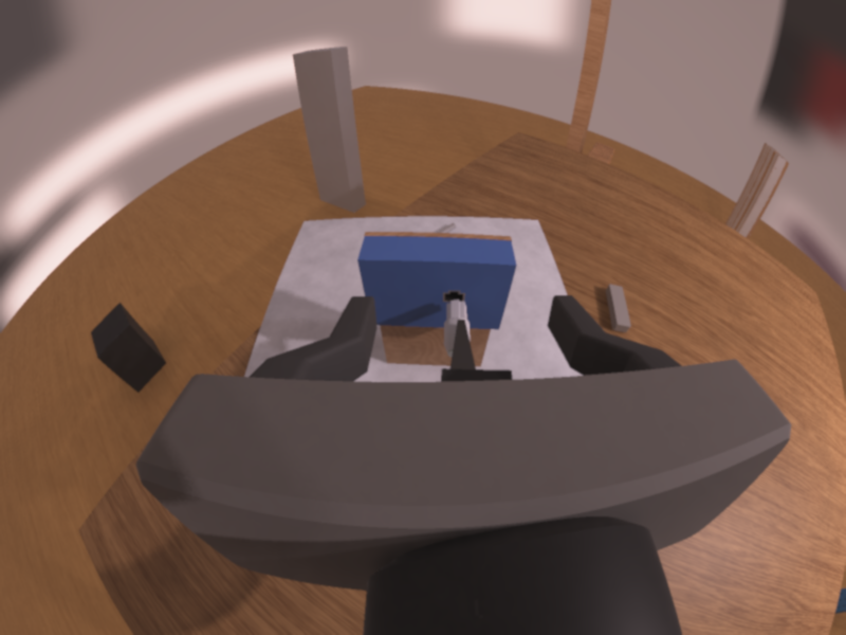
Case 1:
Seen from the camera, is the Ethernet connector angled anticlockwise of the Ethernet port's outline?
Yes
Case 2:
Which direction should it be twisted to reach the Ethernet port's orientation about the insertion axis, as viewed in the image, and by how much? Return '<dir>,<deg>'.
clockwise,16
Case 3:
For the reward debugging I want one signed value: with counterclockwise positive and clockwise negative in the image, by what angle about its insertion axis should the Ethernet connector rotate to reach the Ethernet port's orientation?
-16°
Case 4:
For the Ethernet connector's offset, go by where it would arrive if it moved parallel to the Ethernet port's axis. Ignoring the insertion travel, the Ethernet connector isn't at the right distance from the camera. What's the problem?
It's too far from the camera.
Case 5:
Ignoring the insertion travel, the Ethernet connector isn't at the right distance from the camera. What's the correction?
Bring it closer to the camera.
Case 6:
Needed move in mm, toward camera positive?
1.8 mm
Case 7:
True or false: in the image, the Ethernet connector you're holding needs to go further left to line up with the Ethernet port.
True
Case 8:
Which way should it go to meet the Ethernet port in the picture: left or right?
Left
